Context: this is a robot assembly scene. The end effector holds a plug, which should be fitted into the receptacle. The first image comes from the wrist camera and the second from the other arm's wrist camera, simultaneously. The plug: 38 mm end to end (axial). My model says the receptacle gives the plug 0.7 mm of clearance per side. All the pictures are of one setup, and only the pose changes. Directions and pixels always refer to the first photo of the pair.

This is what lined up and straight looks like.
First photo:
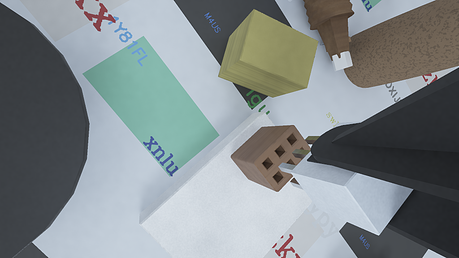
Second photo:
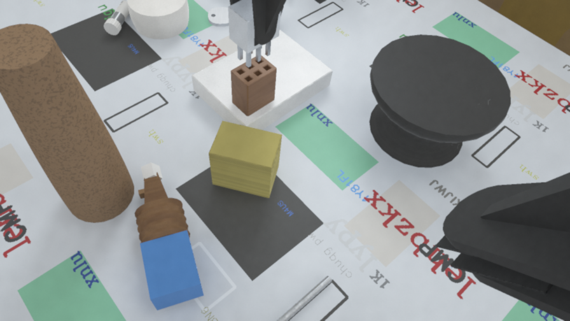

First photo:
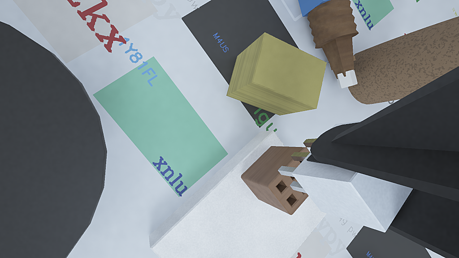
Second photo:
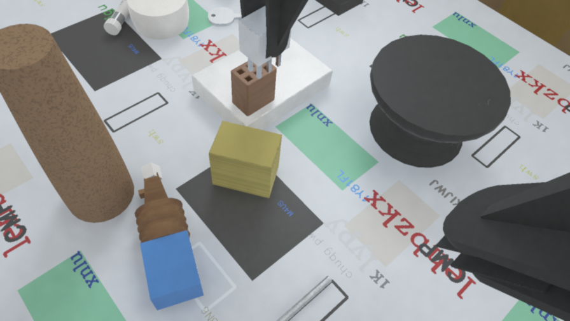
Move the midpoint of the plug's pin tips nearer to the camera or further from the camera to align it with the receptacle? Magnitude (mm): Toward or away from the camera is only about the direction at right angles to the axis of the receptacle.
8.1 mm further
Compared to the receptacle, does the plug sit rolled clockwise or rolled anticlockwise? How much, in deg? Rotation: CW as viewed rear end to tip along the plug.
0°
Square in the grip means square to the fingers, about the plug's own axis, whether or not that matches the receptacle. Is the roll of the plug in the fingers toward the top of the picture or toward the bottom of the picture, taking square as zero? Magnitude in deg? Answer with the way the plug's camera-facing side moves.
0°
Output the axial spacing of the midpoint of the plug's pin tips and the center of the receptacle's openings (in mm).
9.7

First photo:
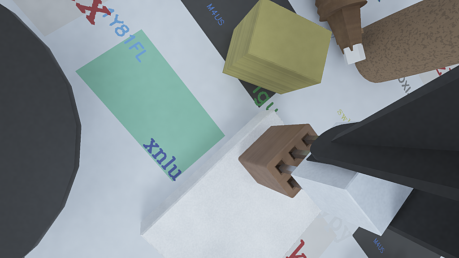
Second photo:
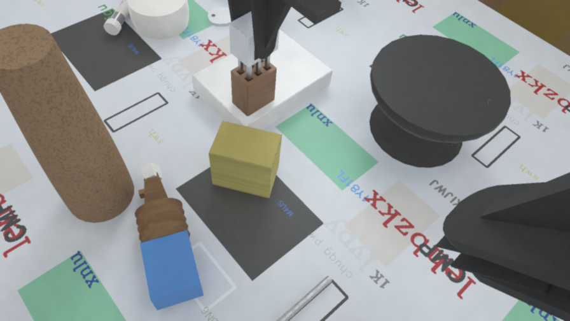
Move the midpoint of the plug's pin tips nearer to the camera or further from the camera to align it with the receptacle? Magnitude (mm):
0.1 mm further
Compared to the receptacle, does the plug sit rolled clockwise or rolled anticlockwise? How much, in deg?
2° anticlockwise
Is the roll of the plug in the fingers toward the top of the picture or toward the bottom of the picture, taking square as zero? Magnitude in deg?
3° down
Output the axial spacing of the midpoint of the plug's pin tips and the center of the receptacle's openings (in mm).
0.1

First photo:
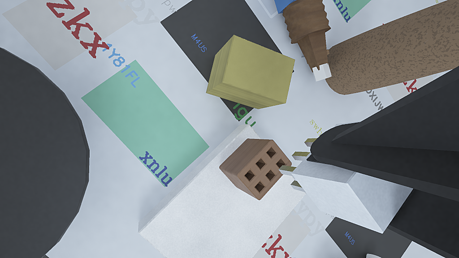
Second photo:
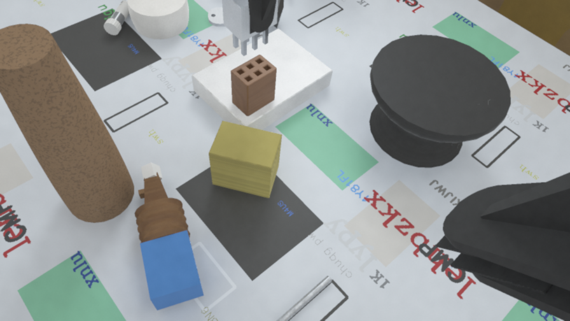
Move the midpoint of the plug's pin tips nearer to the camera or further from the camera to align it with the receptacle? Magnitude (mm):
0.5 mm nearer
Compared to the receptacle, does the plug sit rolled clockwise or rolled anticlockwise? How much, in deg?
2° clockwise
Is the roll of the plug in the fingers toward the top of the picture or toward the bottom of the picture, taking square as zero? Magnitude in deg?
0°
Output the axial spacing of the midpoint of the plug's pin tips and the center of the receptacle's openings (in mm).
25.7
